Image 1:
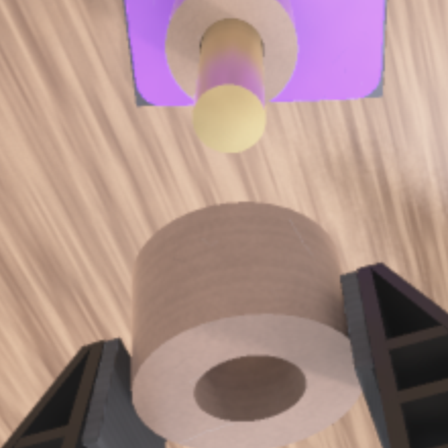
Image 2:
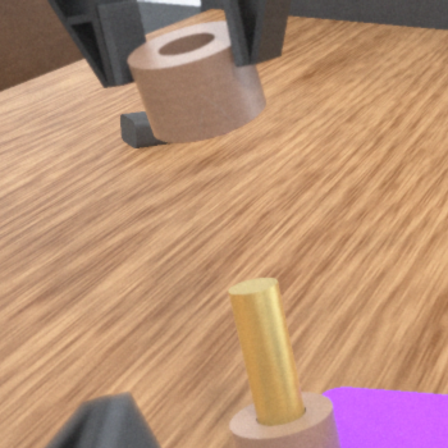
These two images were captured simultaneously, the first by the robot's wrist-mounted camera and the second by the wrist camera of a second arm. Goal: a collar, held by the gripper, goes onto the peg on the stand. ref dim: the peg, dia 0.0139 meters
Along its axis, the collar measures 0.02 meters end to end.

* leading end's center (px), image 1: (236, 278)
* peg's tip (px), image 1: (229, 119)
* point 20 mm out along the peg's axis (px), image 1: (227, 167)
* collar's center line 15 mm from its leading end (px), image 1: (247, 361)
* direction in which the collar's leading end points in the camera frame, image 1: [-0.12, -0.73, 0.67]
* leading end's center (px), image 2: (210, 117)
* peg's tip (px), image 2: (252, 285)
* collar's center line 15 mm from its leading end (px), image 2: (192, 62)
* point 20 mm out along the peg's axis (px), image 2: (237, 215)
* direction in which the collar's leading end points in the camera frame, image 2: [0.22, 0.82, 0.53]
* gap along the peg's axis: 4.76 cm
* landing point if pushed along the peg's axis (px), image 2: (248, 291)
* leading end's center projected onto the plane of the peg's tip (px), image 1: (238, 139)

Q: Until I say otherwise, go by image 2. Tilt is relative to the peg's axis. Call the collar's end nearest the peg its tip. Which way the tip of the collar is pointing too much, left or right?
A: It points too much to the right.

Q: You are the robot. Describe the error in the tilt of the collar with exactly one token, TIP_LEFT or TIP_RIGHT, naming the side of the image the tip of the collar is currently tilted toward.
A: TIP_RIGHT

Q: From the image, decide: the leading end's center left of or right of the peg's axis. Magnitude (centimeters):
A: left, 0.14 cm

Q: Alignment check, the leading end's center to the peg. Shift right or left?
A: right

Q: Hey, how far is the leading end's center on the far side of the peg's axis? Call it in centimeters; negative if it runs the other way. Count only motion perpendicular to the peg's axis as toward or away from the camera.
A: -0.41

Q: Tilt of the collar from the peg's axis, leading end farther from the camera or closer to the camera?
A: farther

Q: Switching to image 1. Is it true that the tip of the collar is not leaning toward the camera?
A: No

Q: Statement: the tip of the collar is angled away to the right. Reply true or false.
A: false
